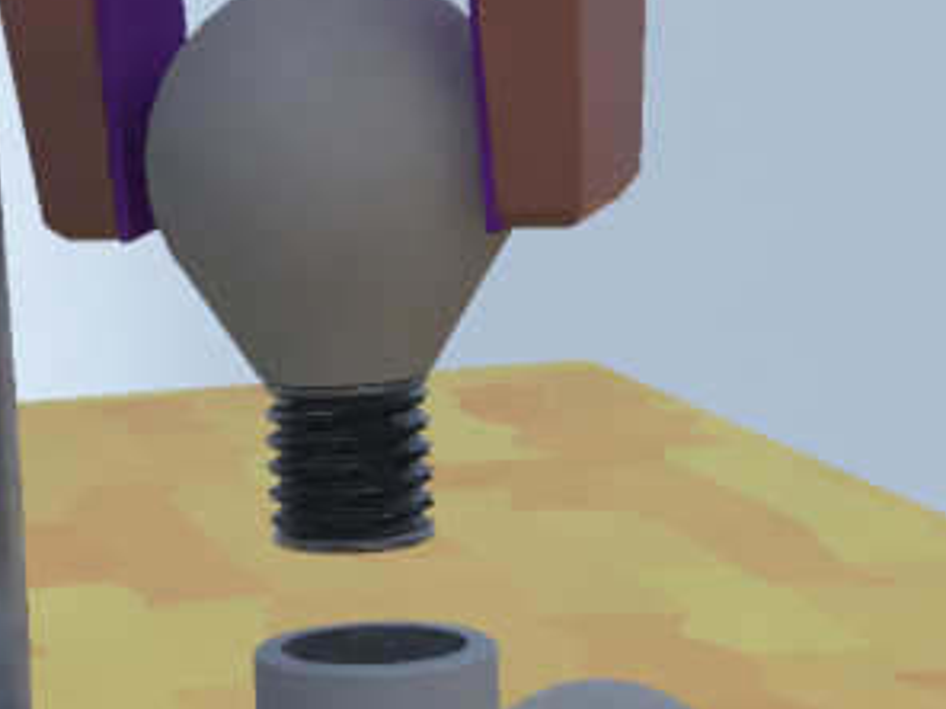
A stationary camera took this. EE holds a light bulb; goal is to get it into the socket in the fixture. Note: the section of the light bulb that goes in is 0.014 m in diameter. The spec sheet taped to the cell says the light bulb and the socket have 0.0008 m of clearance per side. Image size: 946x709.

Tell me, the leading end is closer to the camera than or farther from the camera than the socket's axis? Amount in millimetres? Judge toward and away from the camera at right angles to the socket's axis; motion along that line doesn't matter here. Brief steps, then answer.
Leading end at (353, 540), socket at (374, 644)
Gap along the axis ≈ 8.9 mm
Pushed straight in, it lands at (358, 644)
Its miss has a component of 1.3 px farther from the camera
Scale that way ≈ 2.49 px/mm
Offset = 1.3 / 2.49 = 0.5 mm
Final answer: farther, 0.5 mm

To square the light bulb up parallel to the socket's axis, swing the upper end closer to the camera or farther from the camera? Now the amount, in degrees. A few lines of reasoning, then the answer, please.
If it were straight, the light bulb would be seen about 80° from end-on
It's seen about 80° from end-on
Its upper end leans 80 - 80 = 0°
Final answer: 0 deg

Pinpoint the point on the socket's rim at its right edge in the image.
(468, 641)

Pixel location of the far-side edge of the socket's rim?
(373, 626)

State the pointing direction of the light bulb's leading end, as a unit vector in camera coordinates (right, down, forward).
[0.08, 0.99, 0.15]

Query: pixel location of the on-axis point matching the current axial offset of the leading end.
(369, 540)
